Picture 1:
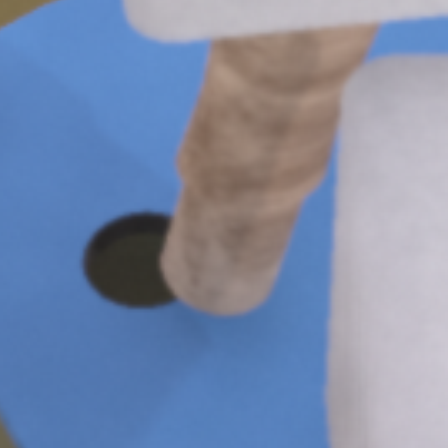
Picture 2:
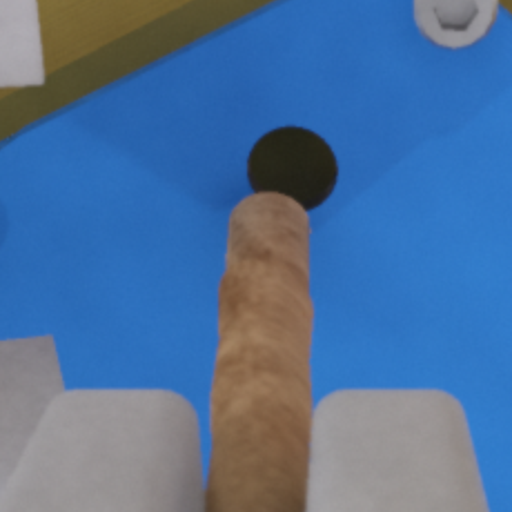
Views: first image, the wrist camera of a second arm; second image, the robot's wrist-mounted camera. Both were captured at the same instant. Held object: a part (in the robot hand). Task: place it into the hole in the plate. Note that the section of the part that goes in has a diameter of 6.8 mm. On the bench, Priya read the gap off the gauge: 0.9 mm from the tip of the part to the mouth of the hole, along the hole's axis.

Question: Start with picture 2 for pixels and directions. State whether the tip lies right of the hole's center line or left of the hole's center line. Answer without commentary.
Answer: Left
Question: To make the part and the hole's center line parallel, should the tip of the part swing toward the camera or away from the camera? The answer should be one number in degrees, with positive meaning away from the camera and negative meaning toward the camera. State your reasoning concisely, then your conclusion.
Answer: Tip at (269, 224)
30 mm back along its center line: (259, 495)
If it were straight, that would be at (241, 420)
The difference has a component of 78.6 px away from the camera
At about 12.06 px/mm, that's 78.6 / 12.06 = 6.5 mm
Its back end leans asin(6.5 / 30) = 13° that way, so its tip points toward the camera
So: 13
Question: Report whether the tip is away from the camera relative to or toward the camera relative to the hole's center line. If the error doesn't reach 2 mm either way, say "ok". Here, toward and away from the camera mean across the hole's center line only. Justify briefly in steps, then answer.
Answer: Picture 2: tip at (269, 224), hole at (292, 170)
Picture 1: tip at (217, 272), hole at (144, 259)
Let g be the gap along the axis, d the offset away from picture 2's camera, and s the offset to the right in picture 2
s ≈ -1.3 mm
In picture 2 it looks 4.5 mm out along the axis: 0.39 g + 0.92 d + 0.01 s = 4.5
In picture 1 it looks -1.2 mm out along the axis: 0.61 g - 0.15 d + 0.77 s = -1.2
Solving: g = 0.8 mm, d = 4.6 mm
So: Away
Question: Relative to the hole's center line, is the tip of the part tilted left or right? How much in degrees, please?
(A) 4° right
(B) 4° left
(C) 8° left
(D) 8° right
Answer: B
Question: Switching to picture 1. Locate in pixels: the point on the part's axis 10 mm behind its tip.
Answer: (252, 160)
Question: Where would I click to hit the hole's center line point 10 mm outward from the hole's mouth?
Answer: (134, 151)
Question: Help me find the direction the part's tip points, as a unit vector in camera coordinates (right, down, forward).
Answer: [-0.18, 0.63, 0.76]
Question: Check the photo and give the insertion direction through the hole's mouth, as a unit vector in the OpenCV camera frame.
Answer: [0.04, 0.61, 0.79]
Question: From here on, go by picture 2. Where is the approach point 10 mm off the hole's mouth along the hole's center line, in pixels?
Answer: (286, 223)
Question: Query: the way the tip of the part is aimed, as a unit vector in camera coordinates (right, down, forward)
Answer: [-0.02, -0.78, 0.63]
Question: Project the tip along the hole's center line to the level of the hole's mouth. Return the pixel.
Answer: (270, 219)
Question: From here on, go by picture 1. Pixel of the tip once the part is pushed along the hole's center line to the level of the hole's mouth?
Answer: (217, 281)
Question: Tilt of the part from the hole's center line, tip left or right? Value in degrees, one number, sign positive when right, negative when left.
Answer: -13
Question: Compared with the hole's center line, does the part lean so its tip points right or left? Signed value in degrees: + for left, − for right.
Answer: 13
